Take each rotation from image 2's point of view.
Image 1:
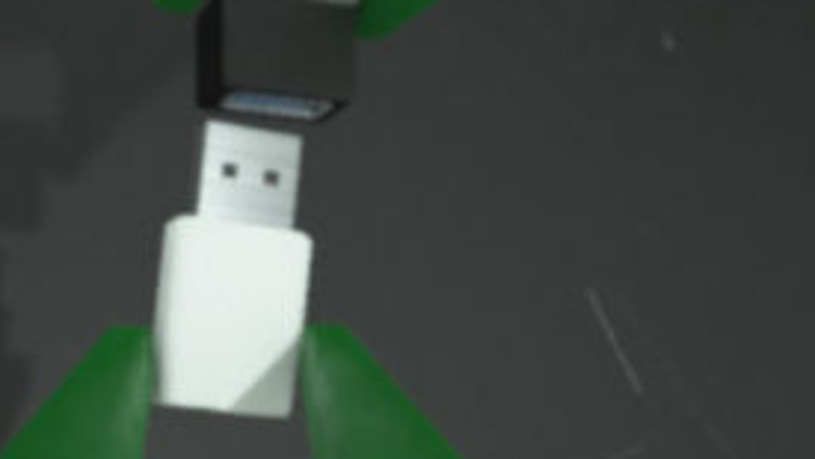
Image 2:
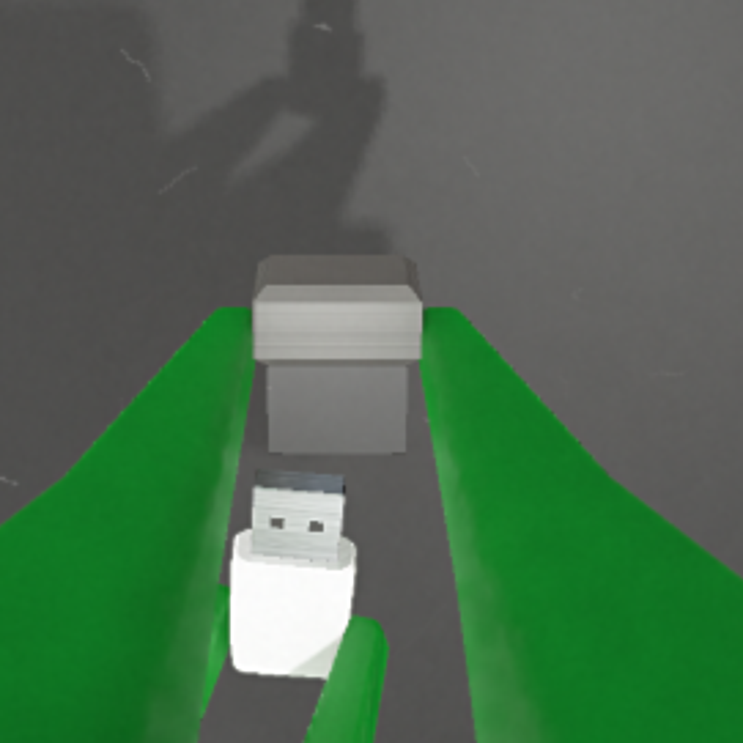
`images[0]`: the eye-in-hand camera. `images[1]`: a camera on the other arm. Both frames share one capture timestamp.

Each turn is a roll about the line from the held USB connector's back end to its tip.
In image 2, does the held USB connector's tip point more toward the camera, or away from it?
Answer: Toward

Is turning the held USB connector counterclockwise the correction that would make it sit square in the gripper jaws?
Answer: No

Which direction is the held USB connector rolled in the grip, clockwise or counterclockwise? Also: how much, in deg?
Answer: 18° counterclockwise
